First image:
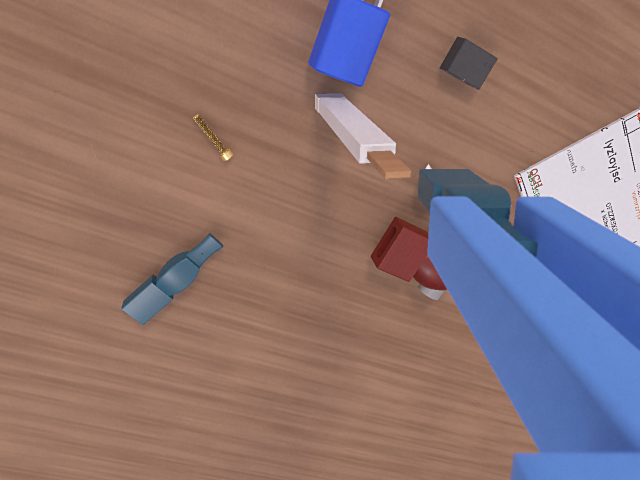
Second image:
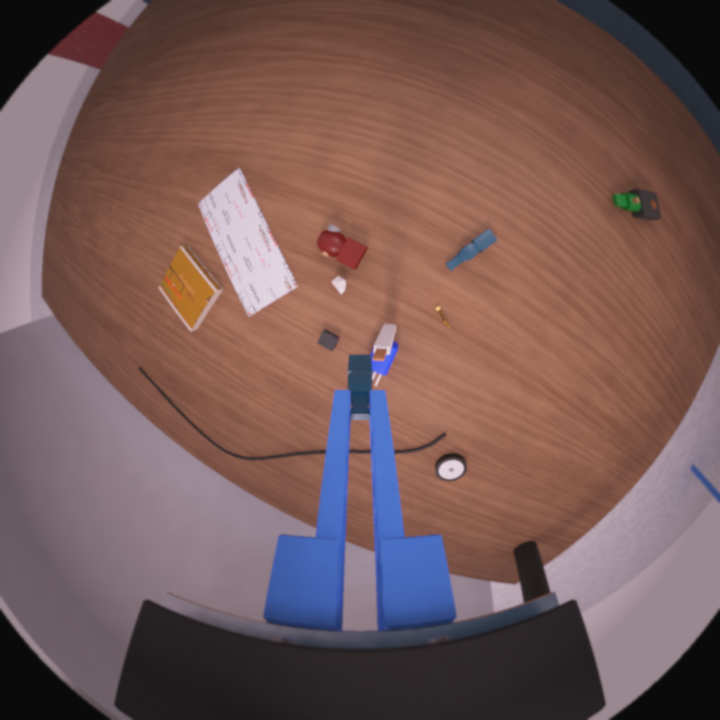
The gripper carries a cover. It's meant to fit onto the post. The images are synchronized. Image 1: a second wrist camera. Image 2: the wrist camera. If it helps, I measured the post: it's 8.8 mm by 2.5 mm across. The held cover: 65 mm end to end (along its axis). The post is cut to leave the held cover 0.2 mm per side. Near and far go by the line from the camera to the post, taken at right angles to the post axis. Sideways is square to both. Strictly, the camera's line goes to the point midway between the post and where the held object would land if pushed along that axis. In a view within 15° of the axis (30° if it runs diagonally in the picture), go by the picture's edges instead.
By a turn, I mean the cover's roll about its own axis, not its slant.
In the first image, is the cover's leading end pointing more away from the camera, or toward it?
Away
